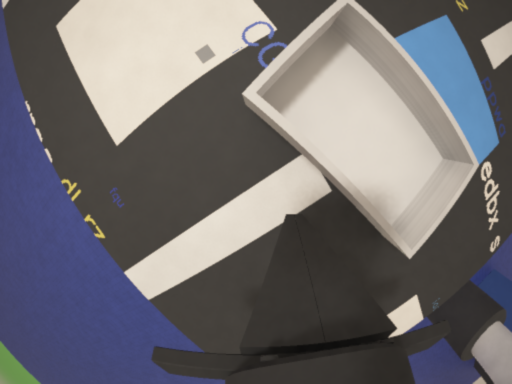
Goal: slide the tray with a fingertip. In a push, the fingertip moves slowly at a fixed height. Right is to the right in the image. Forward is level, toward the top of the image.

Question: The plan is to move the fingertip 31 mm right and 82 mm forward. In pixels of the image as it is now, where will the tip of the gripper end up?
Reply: (350, 75)

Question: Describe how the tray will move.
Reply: It slides, and turns clockwise by about 35° (seen from above).
